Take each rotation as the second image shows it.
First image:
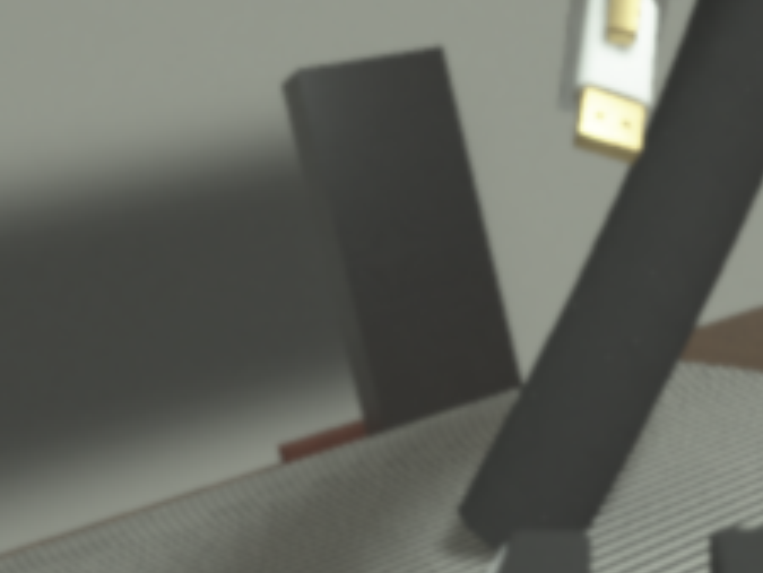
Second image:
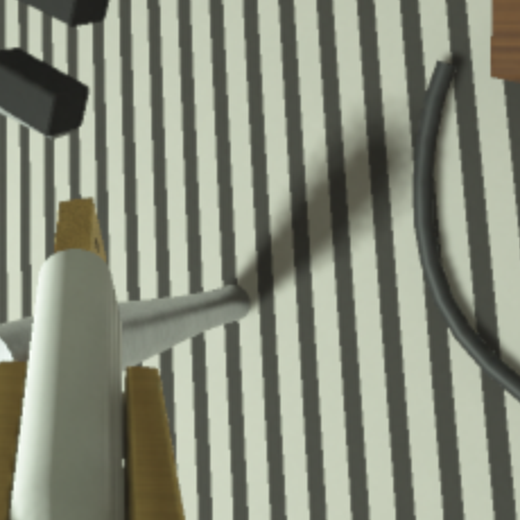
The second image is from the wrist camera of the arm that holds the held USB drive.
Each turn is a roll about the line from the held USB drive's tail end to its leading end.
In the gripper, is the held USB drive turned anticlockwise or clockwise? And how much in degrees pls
anticlockwise, 13 deg
